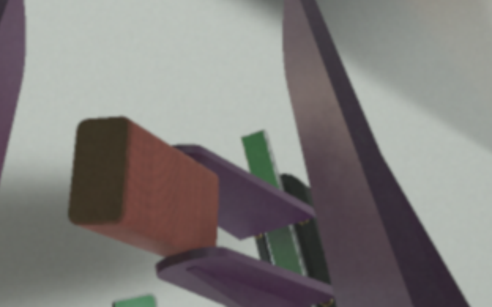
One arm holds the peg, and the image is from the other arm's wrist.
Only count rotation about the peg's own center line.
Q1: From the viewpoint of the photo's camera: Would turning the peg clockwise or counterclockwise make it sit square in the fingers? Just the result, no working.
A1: Counterclockwise
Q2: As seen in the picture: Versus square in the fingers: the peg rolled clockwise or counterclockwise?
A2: Clockwise
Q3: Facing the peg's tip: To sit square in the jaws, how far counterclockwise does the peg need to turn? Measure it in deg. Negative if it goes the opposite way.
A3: +16
